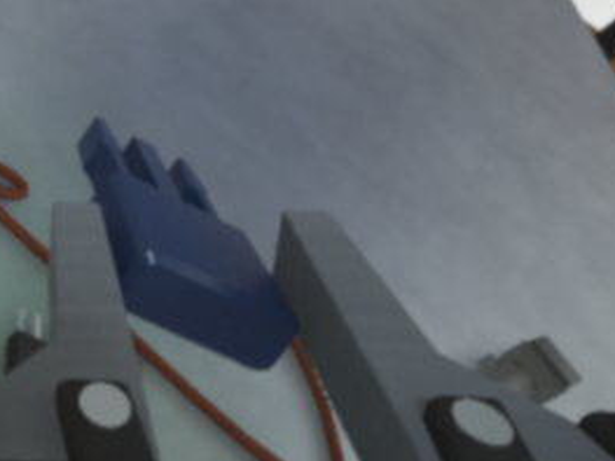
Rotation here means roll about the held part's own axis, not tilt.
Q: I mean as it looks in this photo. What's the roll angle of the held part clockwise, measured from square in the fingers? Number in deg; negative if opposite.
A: +28
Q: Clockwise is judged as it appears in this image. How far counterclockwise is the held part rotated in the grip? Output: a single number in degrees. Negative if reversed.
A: -28
